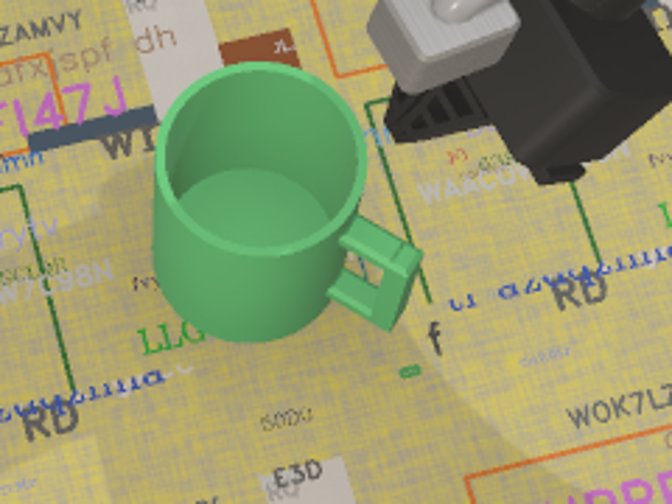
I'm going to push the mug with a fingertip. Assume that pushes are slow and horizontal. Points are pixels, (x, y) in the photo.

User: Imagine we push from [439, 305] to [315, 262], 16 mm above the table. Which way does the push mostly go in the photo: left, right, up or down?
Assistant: left

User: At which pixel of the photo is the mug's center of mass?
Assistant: [267, 222]

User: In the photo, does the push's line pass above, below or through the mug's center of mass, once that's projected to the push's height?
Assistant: Through it

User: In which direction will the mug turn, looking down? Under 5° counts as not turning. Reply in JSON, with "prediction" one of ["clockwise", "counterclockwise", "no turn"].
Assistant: {"prediction": "no turn"}
